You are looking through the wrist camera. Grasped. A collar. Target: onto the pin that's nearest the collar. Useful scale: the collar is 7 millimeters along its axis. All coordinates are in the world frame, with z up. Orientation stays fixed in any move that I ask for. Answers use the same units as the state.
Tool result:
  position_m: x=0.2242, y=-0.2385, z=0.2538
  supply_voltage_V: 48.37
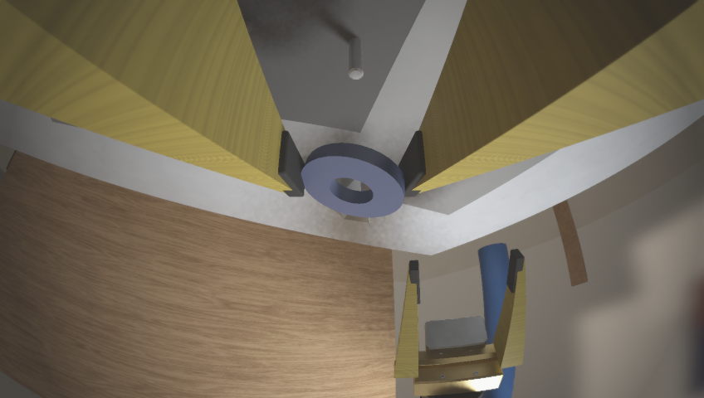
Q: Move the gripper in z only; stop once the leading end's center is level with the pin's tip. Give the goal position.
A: x=0.2242, y=-0.2385, z=0.2036
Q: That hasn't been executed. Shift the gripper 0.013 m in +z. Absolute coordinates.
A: x=0.2242, y=-0.2385, z=0.2668
